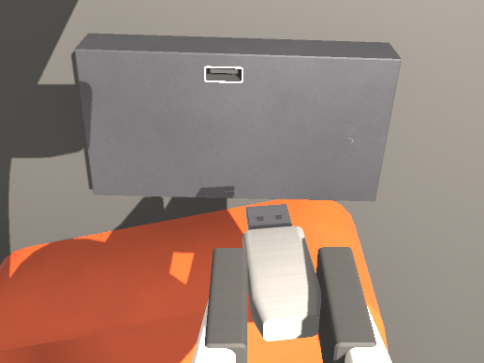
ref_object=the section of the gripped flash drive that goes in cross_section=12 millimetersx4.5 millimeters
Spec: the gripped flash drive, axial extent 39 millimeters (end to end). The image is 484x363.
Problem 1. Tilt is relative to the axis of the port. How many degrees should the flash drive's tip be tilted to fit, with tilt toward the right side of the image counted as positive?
6°

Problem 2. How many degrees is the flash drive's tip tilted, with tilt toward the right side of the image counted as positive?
-6°

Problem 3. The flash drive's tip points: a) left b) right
a

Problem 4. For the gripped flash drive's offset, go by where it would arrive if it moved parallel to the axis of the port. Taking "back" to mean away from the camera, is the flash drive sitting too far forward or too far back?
too far back

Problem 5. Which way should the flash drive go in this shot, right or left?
It should go left.

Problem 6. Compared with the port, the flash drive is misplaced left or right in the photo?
Right
